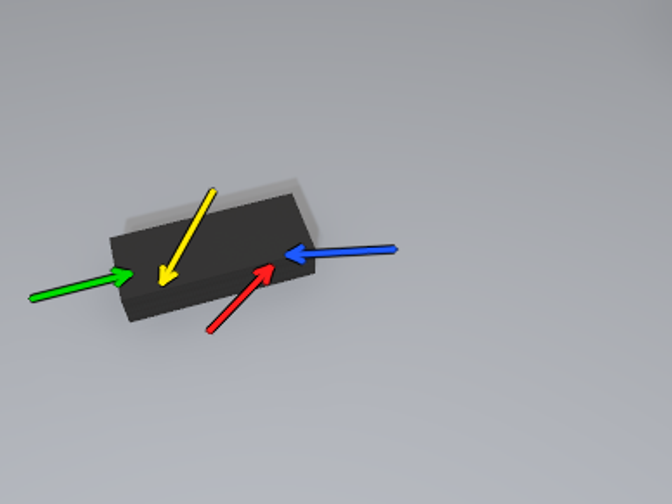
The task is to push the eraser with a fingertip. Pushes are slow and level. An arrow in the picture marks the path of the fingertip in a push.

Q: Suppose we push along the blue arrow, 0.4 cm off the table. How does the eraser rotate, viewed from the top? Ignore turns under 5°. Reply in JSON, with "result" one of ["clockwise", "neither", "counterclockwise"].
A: {"result": "neither"}

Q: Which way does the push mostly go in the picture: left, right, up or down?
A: left

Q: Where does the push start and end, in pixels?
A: From [393, 249] to [288, 255]
